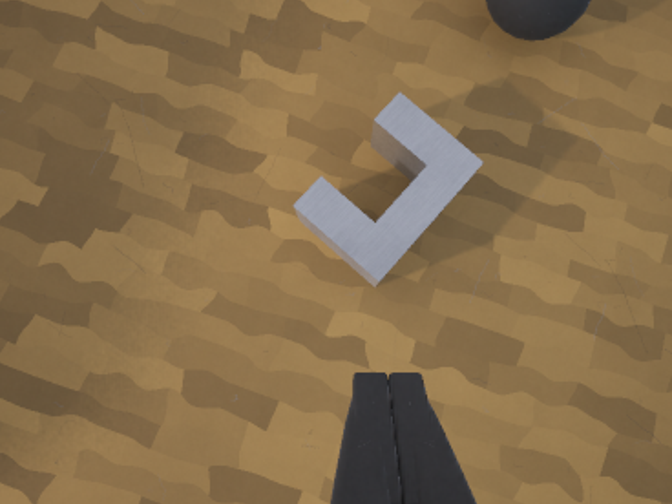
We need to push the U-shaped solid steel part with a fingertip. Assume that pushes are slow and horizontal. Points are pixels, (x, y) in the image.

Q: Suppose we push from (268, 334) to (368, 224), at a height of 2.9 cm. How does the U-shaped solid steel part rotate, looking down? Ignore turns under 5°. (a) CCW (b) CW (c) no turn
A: c
